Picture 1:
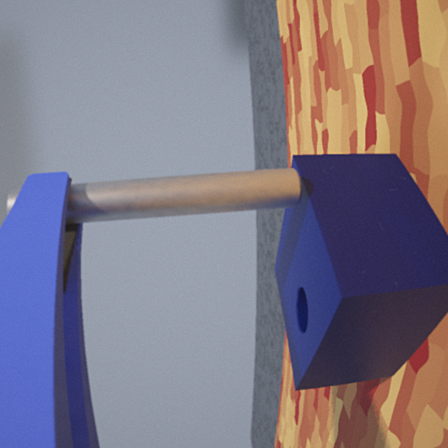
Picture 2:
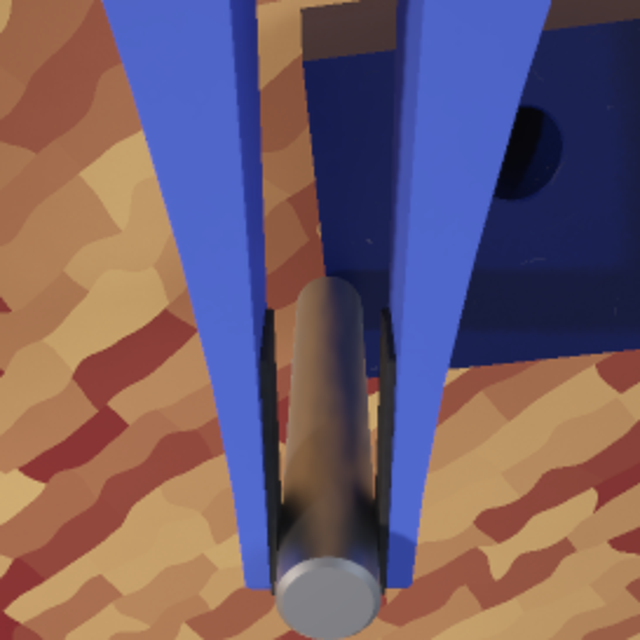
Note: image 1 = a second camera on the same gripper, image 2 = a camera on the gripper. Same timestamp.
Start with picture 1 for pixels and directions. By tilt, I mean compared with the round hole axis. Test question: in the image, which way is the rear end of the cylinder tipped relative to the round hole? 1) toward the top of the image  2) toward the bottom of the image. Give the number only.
2
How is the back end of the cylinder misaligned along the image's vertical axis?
Tilted down
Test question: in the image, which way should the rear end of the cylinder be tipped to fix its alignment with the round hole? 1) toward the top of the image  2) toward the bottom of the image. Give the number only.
1
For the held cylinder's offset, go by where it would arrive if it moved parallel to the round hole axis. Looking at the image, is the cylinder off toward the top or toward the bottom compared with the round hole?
It's off toward the top of the image.
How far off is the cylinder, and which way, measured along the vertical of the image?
35.3 mm toward the top
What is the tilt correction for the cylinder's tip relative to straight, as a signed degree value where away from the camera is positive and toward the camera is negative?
-3°
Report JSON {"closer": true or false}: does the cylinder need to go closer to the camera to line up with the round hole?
{"closer": false}
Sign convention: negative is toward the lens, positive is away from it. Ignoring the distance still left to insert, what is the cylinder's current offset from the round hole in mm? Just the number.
-10.7
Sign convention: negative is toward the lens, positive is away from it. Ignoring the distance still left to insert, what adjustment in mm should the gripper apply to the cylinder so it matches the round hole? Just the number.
10.7
